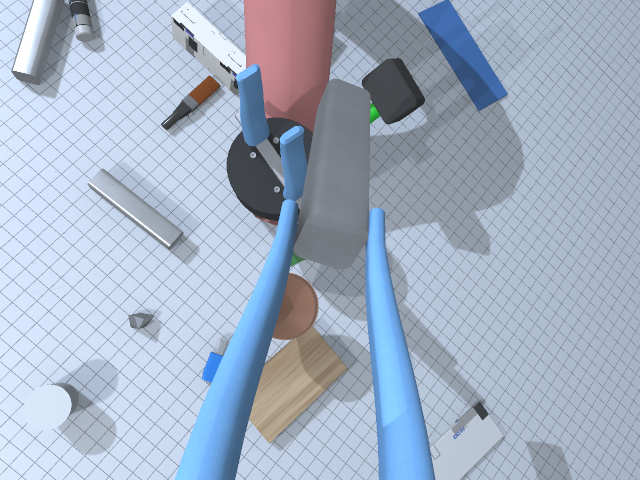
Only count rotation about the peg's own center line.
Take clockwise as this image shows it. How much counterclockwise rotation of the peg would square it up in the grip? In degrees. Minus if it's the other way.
17.1
